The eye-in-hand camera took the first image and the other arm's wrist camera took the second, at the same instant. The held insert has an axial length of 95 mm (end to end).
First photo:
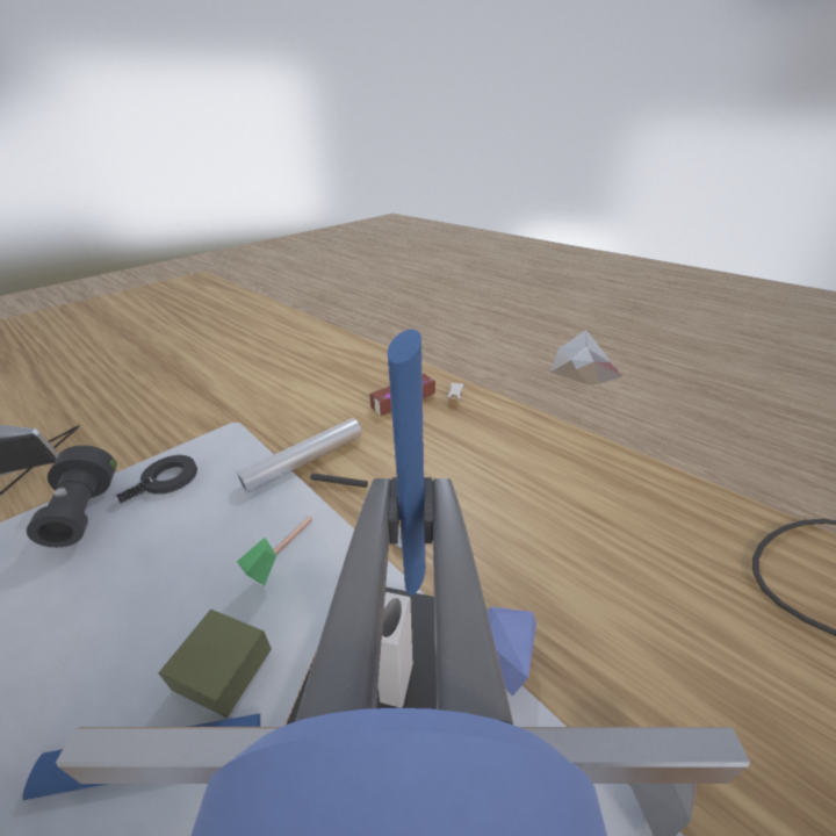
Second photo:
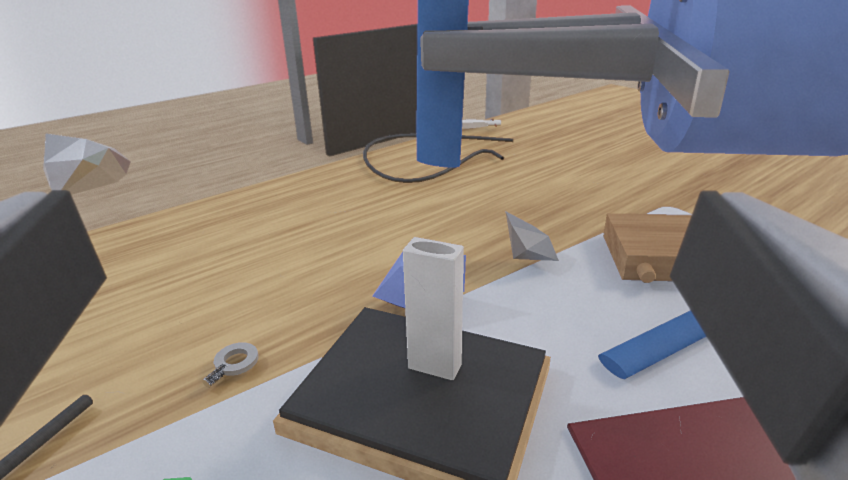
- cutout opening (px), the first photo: (391, 616)
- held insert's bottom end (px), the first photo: (415, 573)
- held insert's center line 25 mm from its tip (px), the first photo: (413, 531)
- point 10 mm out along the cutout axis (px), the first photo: (390, 603)
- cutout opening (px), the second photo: (433, 247)
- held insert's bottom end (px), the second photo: (438, 162)
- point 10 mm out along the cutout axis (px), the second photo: (432, 224)
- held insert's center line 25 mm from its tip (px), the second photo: (440, 94)
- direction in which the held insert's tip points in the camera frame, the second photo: [-0.02, 0.86, 0.51]
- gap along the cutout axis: 30.0 mm
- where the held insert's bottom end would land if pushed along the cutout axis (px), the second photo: (438, 234)
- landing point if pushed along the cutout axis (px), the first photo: (416, 617)
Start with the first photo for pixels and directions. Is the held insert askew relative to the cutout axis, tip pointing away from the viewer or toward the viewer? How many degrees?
away, 2°
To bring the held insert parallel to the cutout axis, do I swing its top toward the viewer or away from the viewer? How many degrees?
away, 2°
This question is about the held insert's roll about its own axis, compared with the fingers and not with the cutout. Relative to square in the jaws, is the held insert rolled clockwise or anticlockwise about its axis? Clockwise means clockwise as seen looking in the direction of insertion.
clockwise
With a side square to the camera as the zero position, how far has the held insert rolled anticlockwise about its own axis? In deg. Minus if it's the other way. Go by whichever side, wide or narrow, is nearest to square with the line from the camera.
-15
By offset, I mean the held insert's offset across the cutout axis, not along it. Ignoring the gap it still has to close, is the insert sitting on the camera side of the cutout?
Yes
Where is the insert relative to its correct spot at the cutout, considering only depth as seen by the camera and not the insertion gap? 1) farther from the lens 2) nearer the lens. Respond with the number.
2
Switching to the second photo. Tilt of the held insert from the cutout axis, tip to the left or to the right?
left
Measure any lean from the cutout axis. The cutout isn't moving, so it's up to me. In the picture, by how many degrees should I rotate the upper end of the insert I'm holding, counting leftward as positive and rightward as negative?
2°
